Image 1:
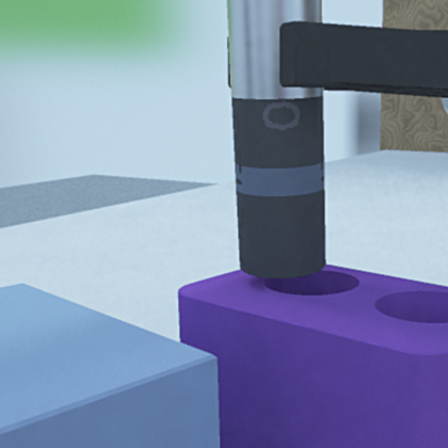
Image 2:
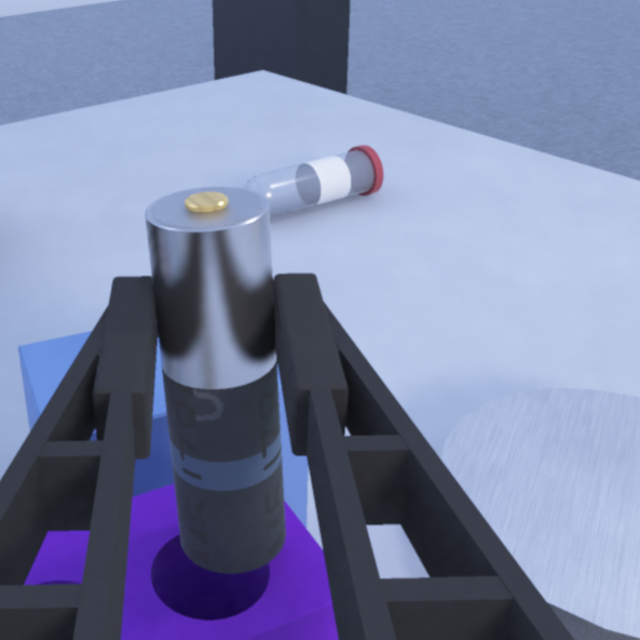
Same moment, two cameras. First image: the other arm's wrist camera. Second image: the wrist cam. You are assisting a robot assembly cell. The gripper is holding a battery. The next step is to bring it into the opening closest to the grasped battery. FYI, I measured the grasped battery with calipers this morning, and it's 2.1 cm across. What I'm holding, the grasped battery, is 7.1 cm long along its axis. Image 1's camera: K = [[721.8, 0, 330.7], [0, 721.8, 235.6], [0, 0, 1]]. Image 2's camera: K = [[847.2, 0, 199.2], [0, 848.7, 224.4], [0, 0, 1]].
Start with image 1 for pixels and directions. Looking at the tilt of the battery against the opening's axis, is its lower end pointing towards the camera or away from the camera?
Away

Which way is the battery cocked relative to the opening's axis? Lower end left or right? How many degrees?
Right, 1°

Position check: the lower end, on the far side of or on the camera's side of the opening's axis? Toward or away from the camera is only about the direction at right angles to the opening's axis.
Far side

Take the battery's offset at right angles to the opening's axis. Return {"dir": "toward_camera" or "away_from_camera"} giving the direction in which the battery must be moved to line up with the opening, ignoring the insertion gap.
{"dir": "toward_camera"}

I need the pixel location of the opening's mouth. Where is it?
[311, 281]

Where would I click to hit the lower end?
[282, 265]

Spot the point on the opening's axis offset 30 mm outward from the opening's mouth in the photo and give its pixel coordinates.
[311, 157]

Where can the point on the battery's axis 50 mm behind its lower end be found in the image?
[276, 53]

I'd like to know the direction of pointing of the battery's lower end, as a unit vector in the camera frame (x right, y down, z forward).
[0.01, 0.96, 0.26]

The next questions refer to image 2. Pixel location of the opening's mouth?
[210, 570]

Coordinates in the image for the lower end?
[233, 535]

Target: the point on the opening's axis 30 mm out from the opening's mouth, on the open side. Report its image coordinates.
[205, 446]

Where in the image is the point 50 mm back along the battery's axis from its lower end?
[215, 311]

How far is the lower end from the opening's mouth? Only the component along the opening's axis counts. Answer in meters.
0.004 m

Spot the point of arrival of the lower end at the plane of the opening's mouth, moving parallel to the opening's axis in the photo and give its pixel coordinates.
[233, 549]

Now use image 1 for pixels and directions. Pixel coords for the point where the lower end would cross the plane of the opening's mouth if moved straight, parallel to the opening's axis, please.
[283, 280]

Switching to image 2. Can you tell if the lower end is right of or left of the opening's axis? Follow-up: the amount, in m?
Right, 0.005 m

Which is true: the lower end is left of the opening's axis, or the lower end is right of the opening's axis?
Right
